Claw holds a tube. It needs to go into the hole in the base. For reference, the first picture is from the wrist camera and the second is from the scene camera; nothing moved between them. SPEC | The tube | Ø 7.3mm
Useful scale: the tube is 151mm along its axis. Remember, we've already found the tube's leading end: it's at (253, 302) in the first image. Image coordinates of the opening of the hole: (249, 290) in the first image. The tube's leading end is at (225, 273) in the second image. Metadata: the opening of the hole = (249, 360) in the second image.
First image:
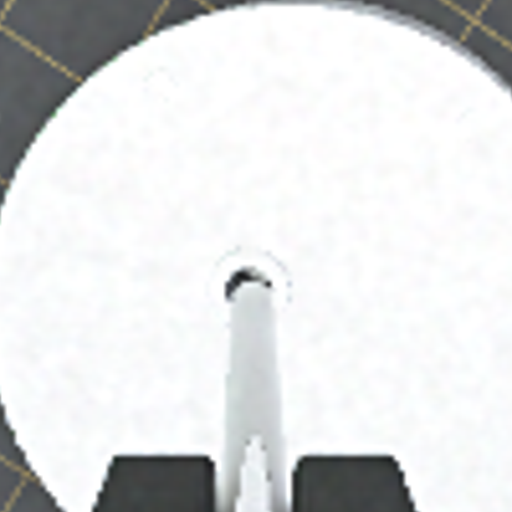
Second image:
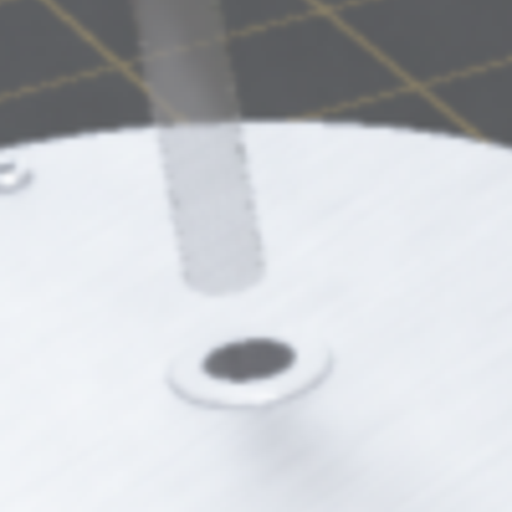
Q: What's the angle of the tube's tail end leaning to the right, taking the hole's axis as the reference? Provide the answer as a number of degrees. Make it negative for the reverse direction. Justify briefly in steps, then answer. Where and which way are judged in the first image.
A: Tip at (253, 302)
50 mm back along its center line: (253, 364)
If it were straight, that would be at (216, 377)
The difference has a component of 36.5 px to the right
At about 7.12 px/mm, that's 36.5 / 7.12 = 5.1 mm
Its tail end leans asin(5.1 / 50) = 6° that way, so its tip points to the left
Final answer: 6

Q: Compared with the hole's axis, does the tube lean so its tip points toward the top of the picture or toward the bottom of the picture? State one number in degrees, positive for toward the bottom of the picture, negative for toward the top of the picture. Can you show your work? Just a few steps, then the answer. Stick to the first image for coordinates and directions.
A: Tip at (253, 302)
50 mm back along its center line: (253, 364)
If it were straight, that would be at (216, 377)
The difference has a component of 14.1 px toward the top of the picture
At about 6.98 px/mm, that's 14.1 / 6.98 = 2.0 mm
Its tail end leans asin(2.0 / 50) = 2° that way, so its tip points toward the bottom of the picture
Final answer: 2
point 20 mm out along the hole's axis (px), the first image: (236, 315)
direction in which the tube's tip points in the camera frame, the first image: [-0.01, -0.32, 0.95]
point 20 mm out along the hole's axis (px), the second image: (220, 159)
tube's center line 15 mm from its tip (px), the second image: (198, 129)
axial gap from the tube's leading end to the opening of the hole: 9.6 mm
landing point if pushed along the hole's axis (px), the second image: (239, 369)
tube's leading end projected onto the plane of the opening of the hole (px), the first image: (258, 290)

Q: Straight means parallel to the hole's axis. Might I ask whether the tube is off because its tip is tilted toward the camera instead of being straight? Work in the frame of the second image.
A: No
